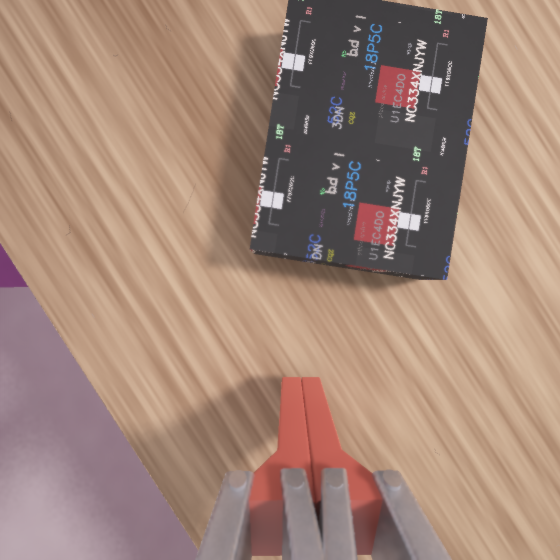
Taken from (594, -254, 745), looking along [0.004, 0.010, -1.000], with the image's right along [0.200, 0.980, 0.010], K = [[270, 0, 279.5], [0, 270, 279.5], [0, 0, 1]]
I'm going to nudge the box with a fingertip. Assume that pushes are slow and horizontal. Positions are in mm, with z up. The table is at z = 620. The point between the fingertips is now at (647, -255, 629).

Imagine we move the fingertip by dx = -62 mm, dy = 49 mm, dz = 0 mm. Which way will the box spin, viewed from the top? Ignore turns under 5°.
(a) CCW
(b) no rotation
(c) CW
a
